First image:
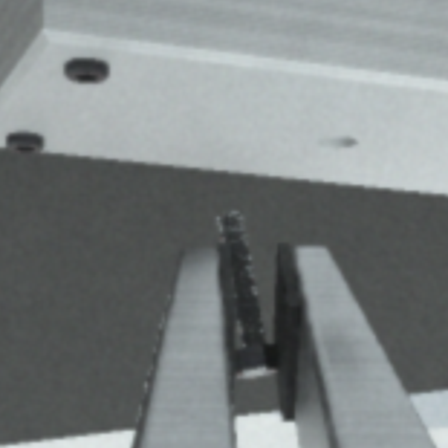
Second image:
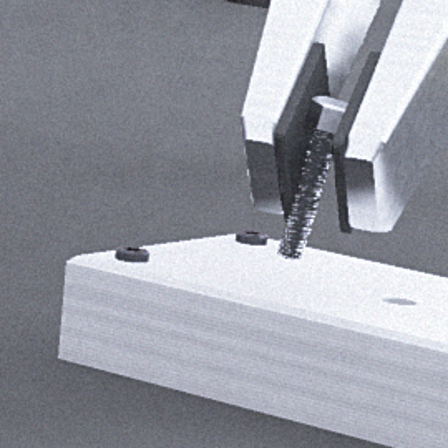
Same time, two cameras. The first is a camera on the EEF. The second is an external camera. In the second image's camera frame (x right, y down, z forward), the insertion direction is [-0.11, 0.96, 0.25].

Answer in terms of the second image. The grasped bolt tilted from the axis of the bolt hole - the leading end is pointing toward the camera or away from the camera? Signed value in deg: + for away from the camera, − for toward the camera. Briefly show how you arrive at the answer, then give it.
Leading end at (288, 256)
10 mm back along its center line: (314, 172)
If it were straight, that would be at (298, 167)
The difference has a component of 0.9 px toward the camera
At about 1.25 px/mm, that's 0.9 / 1.25 = 0.7 mm
Its rear end leans asin(0.7 / 10) = 4° that way, so its leading end points away from the camera
=> +4
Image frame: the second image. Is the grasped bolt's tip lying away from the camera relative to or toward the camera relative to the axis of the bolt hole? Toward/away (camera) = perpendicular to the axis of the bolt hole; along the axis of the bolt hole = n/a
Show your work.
The second image: leading end at (288, 256), bolt hole at (399, 301)
The first image: leading end at (229, 214), bolt hole at (337, 142)
Let g be the gap along the axis, d the offset away from the second image's camera, and s the offset to the right in the second image
s ≈ -13.1 mm
In the second image it looks 3.6 mm out along the axis: 0.98 g + 0.19 d = 3.6
In the first image it looks 7.9 mm out along the axis: 0.96 g - 0.28 d - 0.04 s = 7.9
Solving: g = 5.3 mm, d = -8.3 mm
=> Toward
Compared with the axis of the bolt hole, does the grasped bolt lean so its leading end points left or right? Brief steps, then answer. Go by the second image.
Leading end at (288, 256)
10 mm back along its center line: (314, 172)
If it were straight, that would be at (298, 167)
The difference has a component of 16.9 px right
At about 9.02 px/mm, that's 16.9 / 9.02 = 1.9 mm
Its rear end leans asin(1.9 / 10) = 11° that way, so its leading end points left
=> Left
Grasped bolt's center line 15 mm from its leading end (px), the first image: (254, 346)
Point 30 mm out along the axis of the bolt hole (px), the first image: (335, 427)
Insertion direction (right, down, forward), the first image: [0.03, -0.98, 0.18]
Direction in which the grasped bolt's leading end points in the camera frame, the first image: [-0.17, -0.97, 0.15]
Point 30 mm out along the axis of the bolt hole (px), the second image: (430, 41)
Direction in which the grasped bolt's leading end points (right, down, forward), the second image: [-0.29, 0.90, 0.32]
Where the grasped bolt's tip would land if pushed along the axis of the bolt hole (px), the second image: (283, 302)
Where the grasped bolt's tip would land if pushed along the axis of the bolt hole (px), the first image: (230, 168)
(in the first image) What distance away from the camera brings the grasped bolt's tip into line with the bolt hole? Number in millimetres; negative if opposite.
-10.4
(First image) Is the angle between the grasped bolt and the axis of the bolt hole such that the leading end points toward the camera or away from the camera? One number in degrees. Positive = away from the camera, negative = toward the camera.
-3
